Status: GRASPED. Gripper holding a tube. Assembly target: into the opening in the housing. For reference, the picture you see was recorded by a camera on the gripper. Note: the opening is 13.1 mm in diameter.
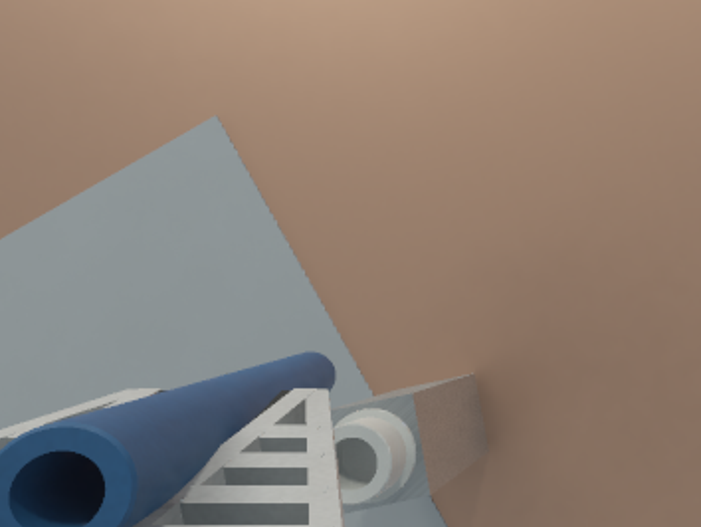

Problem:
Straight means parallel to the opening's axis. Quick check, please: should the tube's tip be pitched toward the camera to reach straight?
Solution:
Yes
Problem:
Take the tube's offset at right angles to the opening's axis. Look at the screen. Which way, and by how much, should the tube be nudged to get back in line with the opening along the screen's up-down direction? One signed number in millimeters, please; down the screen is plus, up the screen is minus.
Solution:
+23.4 mm
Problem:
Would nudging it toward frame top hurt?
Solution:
Yes
